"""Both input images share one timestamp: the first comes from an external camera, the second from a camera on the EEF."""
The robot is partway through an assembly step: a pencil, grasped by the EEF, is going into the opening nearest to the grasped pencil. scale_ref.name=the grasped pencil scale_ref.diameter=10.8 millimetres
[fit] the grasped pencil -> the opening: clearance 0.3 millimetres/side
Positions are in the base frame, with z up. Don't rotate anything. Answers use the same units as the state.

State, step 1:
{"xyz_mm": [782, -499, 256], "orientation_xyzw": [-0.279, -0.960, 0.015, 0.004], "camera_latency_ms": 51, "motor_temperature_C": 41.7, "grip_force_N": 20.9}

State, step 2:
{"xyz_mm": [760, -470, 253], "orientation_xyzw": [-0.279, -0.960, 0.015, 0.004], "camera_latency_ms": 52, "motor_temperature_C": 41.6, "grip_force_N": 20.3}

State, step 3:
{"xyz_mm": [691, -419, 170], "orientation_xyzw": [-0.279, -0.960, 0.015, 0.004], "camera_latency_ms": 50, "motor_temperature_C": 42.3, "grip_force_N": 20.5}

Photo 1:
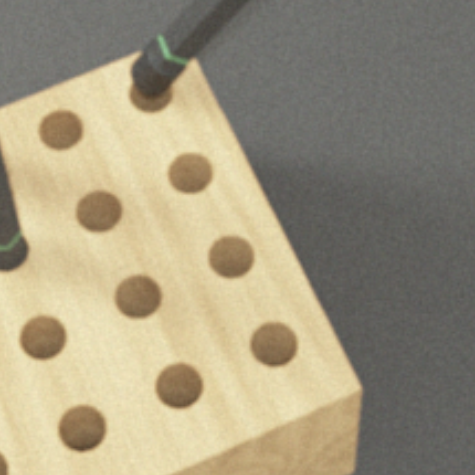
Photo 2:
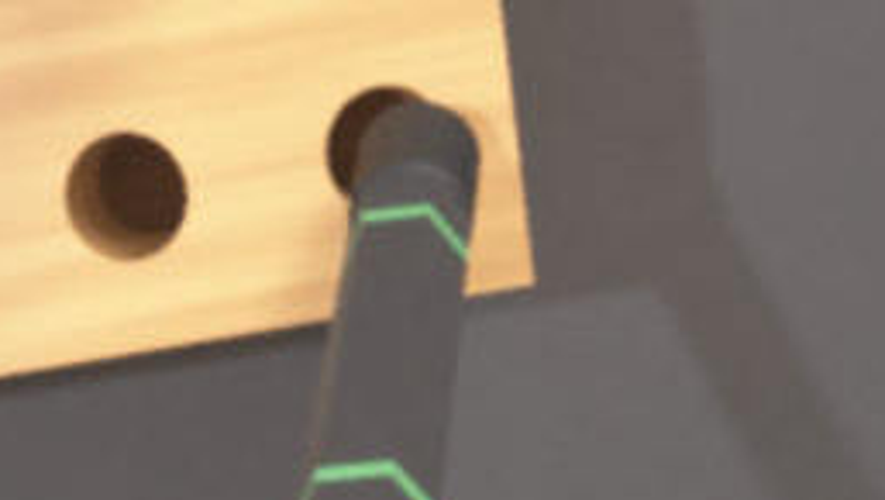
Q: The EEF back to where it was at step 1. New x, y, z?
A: [782, -499, 256]

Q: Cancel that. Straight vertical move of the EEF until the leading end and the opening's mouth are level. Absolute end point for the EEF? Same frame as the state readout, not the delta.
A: [691, -419, 167]

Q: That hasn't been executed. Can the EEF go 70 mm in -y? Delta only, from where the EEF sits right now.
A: [0, -70, 0]

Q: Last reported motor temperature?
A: 42.3 C
